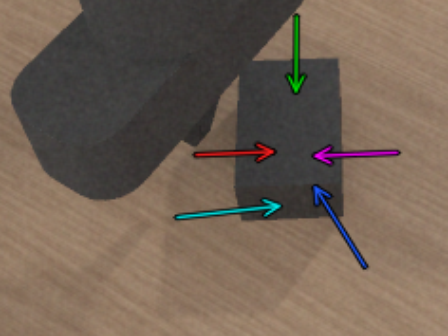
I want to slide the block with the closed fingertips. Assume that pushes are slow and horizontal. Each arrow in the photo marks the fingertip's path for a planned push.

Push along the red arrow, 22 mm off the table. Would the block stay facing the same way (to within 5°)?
No
